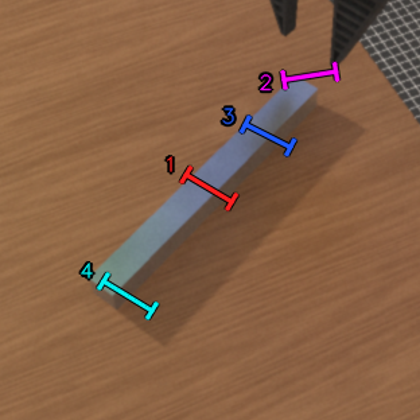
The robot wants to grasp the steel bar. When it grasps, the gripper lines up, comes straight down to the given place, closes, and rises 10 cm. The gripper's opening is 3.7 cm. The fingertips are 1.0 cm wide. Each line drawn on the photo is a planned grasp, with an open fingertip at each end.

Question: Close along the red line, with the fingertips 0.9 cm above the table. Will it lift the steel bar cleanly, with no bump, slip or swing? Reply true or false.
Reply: true
